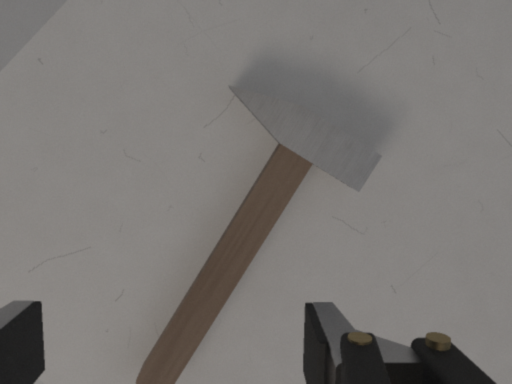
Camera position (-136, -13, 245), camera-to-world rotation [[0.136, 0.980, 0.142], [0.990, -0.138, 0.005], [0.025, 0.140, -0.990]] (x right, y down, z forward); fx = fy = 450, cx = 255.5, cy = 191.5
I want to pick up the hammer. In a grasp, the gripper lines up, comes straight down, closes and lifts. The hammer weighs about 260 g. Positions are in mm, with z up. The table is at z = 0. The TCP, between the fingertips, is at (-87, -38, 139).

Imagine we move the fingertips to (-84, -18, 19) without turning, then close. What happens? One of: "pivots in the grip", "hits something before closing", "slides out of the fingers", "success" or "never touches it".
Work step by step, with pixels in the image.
Open fingertips: (187, 229) and (312, 230)
Their height above the table: 19 mm
Way in: clear.
Between the pads: nothing. They close 2 mm short of it.
Answer: never touches it
